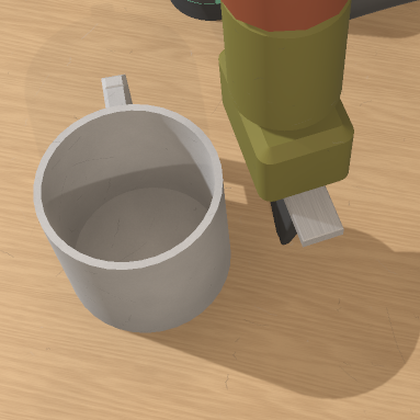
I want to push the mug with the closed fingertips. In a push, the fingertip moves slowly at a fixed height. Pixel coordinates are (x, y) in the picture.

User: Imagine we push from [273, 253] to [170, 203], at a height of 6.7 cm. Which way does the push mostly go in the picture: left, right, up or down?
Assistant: left

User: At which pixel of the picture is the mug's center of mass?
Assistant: [140, 218]

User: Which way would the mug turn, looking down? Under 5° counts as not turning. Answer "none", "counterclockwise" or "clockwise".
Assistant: none
